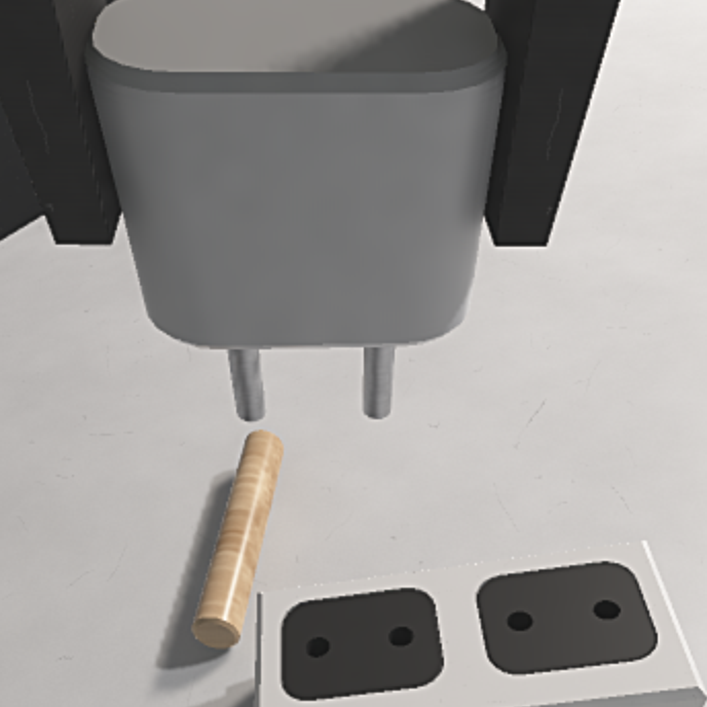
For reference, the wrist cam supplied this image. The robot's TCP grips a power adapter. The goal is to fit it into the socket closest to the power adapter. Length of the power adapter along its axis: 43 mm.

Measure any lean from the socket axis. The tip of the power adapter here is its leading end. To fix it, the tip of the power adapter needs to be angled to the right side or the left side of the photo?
It needs to be angled to the right side.
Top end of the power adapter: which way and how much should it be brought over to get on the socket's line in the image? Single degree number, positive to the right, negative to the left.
-7.8°
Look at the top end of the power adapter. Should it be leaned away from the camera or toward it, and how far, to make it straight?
Away from the camera, 4.2 degrees
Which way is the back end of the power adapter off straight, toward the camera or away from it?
Toward the camera, by 4.2°.
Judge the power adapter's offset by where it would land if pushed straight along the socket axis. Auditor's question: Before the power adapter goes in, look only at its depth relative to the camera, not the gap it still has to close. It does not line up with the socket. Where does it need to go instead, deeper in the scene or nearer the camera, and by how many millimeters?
Deeper in the scene, 3 mm
